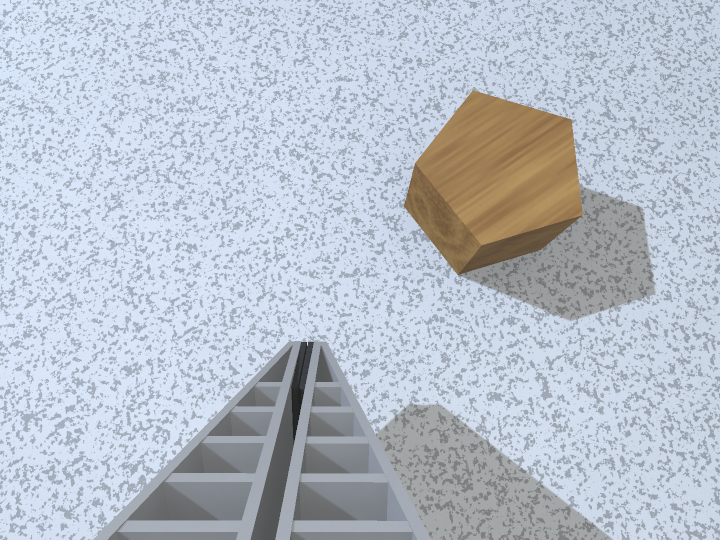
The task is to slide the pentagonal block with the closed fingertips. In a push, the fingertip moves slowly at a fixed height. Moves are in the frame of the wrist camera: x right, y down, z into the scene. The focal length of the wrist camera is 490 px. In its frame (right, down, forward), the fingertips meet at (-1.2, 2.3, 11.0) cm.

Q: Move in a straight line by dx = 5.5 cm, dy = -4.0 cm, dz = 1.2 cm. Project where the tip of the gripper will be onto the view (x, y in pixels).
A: (533, 201)

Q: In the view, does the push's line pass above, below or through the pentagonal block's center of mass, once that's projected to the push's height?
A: Below it

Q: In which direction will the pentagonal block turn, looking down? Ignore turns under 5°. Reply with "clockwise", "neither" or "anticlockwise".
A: anticlockwise
